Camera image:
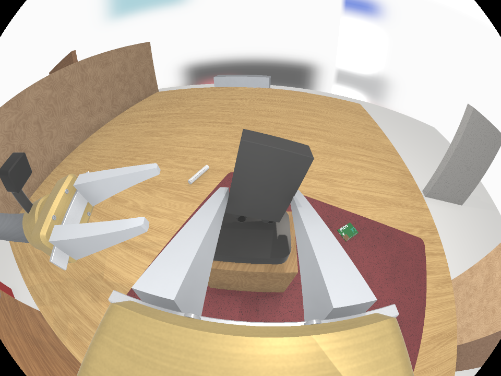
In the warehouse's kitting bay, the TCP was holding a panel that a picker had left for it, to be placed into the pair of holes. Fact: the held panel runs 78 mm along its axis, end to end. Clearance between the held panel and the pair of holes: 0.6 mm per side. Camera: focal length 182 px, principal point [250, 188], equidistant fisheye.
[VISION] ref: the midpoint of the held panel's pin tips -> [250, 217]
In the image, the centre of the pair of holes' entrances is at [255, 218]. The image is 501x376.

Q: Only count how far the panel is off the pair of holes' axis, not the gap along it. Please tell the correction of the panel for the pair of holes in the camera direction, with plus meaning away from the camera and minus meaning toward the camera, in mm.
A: +2.9 mm
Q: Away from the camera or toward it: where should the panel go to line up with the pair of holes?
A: Away from it
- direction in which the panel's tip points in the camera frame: [-0.22, 0.71, 0.67]
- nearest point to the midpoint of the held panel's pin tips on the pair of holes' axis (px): [255, 214]
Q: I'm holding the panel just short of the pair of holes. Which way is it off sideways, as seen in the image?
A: Left.
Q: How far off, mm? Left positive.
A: 4.5 mm
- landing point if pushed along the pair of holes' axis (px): [251, 220]
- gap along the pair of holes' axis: 5.9 mm
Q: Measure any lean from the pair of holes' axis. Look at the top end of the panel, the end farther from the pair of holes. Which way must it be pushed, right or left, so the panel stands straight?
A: Left
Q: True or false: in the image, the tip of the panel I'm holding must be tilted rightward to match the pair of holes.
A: True
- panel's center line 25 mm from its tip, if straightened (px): [250, 199]
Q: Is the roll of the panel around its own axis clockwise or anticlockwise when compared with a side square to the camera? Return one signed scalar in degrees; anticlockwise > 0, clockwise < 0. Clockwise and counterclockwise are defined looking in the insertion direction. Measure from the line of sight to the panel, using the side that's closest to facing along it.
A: 12.8
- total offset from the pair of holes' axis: 5.3 mm
